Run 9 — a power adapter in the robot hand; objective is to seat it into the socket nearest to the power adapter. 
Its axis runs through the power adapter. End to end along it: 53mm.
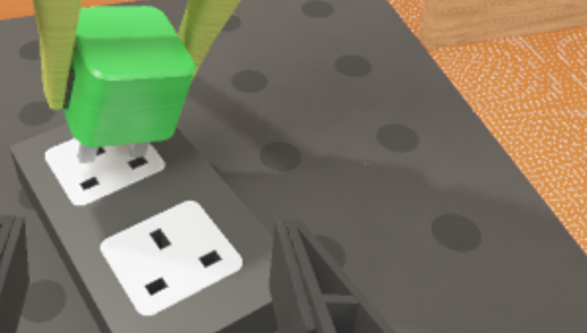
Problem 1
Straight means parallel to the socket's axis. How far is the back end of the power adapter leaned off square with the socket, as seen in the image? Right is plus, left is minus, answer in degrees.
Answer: 17°
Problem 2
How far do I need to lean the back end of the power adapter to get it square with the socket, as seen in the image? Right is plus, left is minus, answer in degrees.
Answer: -17°
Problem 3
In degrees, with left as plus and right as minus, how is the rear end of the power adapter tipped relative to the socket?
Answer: -17°
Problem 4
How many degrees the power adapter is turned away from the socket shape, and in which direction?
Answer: 8° clockwise
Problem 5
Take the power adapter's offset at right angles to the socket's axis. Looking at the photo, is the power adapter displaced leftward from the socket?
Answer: No
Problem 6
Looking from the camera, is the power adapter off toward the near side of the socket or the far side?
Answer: Far side
